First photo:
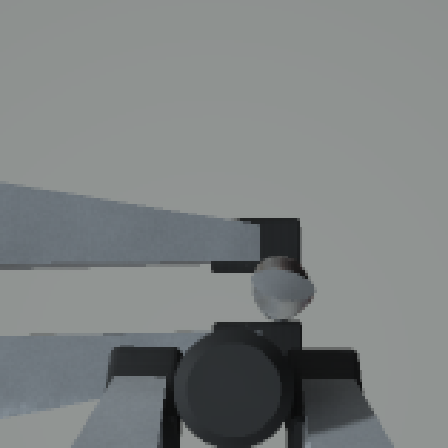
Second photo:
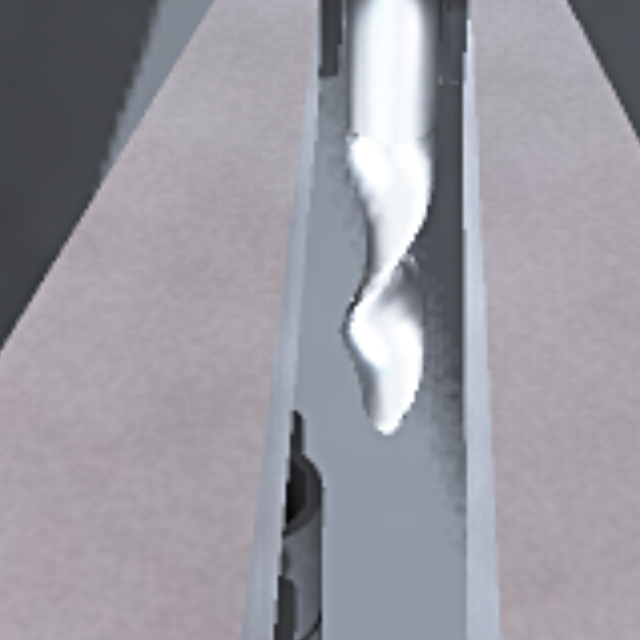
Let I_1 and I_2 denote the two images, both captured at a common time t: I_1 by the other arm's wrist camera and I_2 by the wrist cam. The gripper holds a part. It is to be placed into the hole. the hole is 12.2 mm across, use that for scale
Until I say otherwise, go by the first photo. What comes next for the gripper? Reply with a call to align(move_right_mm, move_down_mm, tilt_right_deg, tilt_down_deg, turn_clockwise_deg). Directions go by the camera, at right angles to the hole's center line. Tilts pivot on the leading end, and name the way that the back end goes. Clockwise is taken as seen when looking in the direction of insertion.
align(-7.9, 14.8, -2, 0, 0)
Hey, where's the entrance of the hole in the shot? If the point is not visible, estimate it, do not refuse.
(233, 378)
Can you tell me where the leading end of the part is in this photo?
(283, 284)
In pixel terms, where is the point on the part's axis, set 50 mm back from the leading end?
(280, 294)
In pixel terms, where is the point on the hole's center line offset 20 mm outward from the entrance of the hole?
(234, 373)
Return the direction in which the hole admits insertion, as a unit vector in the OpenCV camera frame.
[-0.02, 0.04, -1.00]
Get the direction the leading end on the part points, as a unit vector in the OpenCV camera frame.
[-0.05, 0.03, -1.00]
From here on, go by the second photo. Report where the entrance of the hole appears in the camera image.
(259, 490)
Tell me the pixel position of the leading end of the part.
(382, 402)
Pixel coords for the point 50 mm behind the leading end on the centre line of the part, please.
(392, 67)
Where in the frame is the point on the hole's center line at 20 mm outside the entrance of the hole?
(257, 371)
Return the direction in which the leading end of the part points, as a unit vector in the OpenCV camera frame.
[-0.02, 0.87, 0.49]
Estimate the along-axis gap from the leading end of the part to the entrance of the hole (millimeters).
7.2 mm
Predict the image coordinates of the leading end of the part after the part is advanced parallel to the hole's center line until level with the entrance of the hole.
(380, 443)
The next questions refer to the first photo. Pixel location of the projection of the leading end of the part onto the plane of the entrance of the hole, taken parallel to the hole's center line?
(284, 283)
